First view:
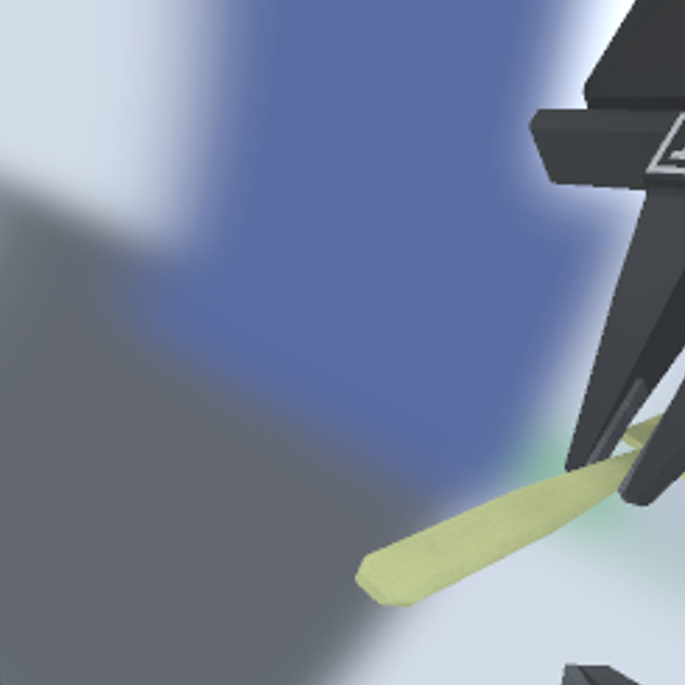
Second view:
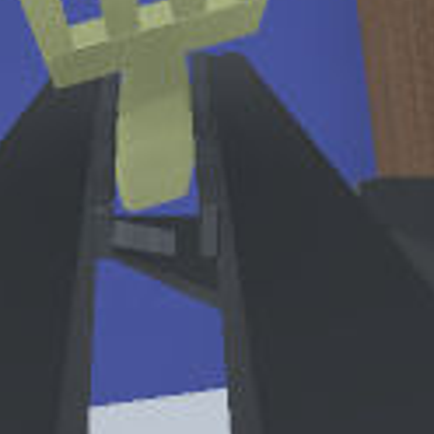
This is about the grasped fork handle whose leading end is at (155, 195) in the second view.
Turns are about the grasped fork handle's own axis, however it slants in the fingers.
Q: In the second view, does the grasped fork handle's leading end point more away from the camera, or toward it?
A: away
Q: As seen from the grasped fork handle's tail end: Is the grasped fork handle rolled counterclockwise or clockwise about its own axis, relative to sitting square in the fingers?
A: counterclockwise
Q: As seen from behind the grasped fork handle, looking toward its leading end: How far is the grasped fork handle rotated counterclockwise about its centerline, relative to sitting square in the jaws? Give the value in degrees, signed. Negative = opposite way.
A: 15
